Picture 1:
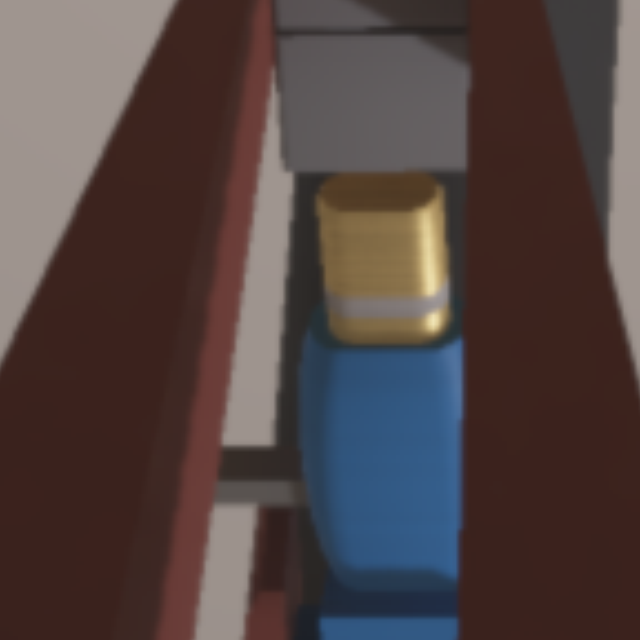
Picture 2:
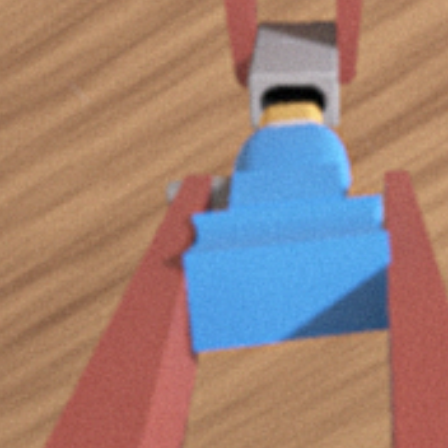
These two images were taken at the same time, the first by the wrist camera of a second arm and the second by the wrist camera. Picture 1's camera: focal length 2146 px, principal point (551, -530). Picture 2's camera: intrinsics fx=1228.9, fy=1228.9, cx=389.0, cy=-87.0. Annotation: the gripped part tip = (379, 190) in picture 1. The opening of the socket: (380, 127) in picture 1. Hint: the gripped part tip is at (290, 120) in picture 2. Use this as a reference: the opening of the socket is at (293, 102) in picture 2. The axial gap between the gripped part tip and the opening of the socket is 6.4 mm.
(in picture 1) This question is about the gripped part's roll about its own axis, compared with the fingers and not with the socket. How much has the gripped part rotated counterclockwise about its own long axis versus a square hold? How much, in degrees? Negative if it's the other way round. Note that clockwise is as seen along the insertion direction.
3.9

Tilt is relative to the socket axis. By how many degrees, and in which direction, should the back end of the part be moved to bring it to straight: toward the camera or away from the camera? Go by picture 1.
7.6°, away from the camera

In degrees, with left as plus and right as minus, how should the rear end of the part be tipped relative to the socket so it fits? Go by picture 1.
+1.9°

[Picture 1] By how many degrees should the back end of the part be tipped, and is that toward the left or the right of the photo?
1.9°, toward the left.
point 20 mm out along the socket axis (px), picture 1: (387, 316)
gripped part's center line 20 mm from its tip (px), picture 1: (395, 398)
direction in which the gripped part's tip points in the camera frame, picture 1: [-0.04, -0.94, -0.34]
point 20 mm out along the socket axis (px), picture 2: (288, 161)
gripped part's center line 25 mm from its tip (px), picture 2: (290, 178)
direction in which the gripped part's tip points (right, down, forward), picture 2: [-0.08, -0.15, 0.99]
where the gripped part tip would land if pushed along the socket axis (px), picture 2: (291, 102)
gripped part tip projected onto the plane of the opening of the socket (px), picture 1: (376, 127)

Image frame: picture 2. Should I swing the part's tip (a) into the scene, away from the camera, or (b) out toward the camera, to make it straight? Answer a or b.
b
